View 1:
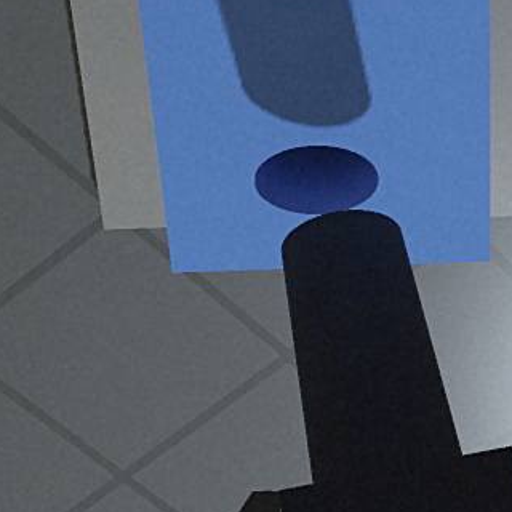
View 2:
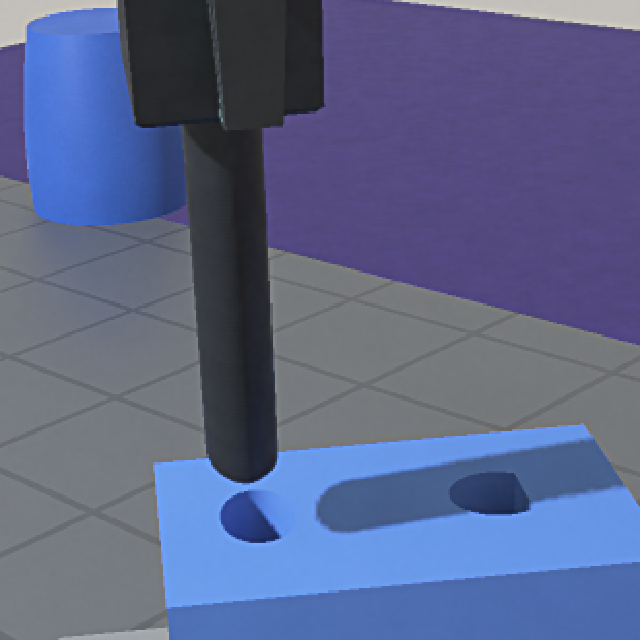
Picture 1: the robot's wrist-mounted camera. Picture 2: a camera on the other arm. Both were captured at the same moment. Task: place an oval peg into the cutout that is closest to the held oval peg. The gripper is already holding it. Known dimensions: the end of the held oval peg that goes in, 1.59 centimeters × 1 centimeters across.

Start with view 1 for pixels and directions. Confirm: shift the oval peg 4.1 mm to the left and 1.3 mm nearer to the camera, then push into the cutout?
Not yet. Tilt the oval peg's tail end 9° to the left, pivoting on its tip. Turn it 2° clockwise, as seen from its tail end. Then make that move, and slide it straight in.
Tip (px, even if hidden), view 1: (341, 239)
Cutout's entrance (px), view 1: (316, 180)
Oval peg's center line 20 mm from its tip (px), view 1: (360, 331)
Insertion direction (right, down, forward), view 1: [-0.10, -0.45, 0.89]
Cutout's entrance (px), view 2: (257, 515)
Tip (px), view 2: (242, 455)
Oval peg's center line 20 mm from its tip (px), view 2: (234, 333)
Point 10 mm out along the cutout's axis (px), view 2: (253, 454)
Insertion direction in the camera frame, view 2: [0.05, 0.89, 0.45]
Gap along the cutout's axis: 11.9 mm
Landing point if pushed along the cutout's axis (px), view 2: (247, 529)
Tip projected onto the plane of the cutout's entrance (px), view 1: (345, 191)
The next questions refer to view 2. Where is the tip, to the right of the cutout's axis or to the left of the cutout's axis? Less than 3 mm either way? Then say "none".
none
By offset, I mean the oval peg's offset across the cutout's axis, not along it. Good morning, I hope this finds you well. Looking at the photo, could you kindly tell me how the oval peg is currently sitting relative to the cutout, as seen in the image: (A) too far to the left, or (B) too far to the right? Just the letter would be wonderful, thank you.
A
